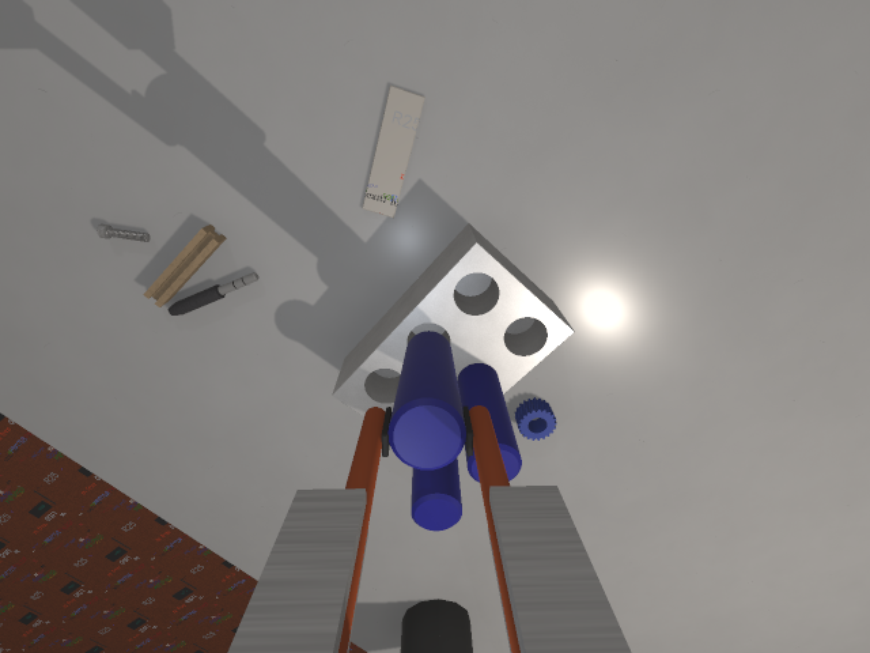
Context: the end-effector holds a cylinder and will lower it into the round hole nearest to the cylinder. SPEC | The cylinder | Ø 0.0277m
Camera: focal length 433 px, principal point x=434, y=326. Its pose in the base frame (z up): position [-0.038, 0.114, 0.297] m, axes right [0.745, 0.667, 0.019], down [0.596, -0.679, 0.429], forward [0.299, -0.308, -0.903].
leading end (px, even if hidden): x=428, y=352
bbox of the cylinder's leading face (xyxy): [409, 333, 448, 371]
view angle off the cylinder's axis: 15.2°
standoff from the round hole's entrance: 15.1 mm
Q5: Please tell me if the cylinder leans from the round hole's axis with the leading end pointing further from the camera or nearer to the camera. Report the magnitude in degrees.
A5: 13.6° further
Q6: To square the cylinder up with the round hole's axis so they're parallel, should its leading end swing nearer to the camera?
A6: yes
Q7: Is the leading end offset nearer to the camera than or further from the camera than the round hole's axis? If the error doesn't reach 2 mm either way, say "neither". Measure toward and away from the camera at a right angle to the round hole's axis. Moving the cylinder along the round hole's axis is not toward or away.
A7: neither
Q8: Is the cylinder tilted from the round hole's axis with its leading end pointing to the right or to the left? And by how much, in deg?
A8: 0.5° right
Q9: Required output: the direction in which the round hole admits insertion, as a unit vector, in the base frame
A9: [0.00, 0.00, -1.00]
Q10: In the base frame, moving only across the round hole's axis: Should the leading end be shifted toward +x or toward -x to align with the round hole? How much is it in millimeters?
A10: 0.8 mm +x
